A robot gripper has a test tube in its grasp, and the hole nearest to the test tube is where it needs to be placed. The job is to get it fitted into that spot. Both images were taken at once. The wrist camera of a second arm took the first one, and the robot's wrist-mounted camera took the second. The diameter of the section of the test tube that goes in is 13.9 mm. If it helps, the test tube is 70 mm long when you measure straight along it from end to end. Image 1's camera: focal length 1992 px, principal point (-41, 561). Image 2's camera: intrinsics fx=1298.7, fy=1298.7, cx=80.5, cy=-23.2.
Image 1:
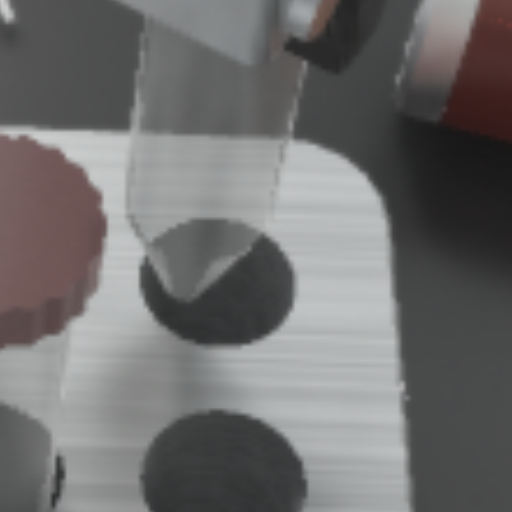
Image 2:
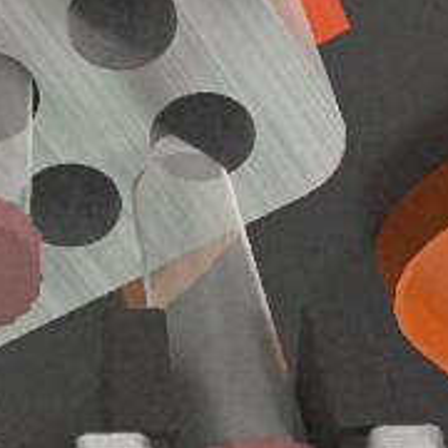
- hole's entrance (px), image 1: (217, 281)
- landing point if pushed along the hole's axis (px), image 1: (178, 310)
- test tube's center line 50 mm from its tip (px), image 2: (227, 394)
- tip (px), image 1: (183, 287)
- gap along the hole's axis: 0.40 cm
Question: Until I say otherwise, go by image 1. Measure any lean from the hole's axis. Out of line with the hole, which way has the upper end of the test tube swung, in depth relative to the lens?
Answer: Away from the lens
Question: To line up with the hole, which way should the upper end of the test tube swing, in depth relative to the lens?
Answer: Toward the lens
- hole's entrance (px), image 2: (202, 137)
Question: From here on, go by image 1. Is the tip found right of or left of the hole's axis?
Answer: left
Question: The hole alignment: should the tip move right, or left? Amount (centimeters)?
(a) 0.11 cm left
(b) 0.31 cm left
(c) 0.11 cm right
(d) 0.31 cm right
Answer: d
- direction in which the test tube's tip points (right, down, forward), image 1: [-0.01, 0.51, 0.86]
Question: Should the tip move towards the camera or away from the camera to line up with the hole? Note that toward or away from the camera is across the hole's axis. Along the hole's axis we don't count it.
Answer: away
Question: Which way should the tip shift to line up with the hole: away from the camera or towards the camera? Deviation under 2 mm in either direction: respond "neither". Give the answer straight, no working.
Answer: away
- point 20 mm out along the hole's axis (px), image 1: (247, 153)
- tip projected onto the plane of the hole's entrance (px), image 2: (167, 129)
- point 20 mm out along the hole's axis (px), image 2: (217, 223)
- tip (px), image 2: (169, 145)
